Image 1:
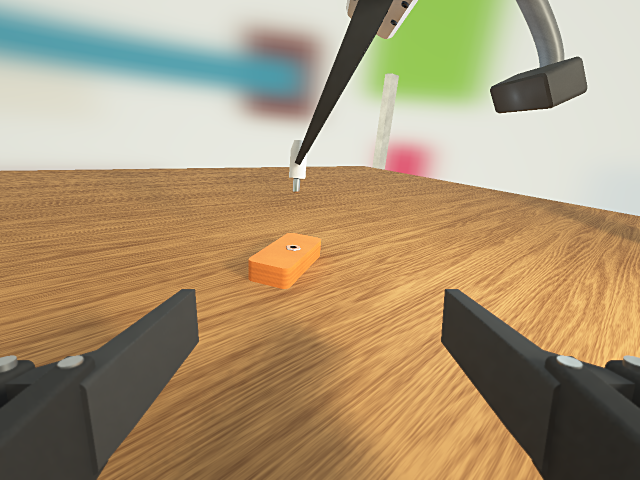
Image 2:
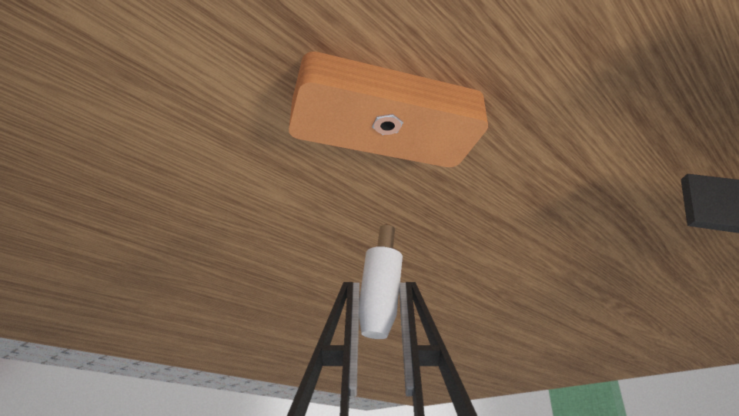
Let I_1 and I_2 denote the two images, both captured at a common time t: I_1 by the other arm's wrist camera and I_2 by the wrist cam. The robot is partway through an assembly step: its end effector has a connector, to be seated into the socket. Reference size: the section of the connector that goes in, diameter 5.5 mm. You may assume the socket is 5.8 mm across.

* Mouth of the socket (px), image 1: (293, 247)
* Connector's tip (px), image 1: (296, 192)
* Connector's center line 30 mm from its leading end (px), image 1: (298, 152)
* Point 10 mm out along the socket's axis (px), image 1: (294, 235)
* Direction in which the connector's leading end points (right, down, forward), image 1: [-0.09, 0.97, 0.21]
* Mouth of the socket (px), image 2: (387, 125)
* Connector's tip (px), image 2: (387, 226)
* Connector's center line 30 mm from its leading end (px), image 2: (377, 309)
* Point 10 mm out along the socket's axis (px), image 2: (388, 146)
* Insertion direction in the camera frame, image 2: [0.00, -0.86, 0.51]
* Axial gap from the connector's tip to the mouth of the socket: 44.8 mm
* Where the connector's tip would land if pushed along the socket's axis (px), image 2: (385, 127)
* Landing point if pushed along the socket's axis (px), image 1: (292, 246)
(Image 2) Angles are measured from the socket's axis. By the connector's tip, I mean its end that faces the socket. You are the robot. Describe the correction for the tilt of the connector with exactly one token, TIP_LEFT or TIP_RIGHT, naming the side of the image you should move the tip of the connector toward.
TIP_LEFT
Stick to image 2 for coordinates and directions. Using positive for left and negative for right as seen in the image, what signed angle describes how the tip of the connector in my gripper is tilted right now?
-7°
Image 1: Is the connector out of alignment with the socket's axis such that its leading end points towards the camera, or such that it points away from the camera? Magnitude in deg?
Towards, 7°
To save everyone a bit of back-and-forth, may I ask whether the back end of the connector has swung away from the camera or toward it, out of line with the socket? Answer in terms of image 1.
Away
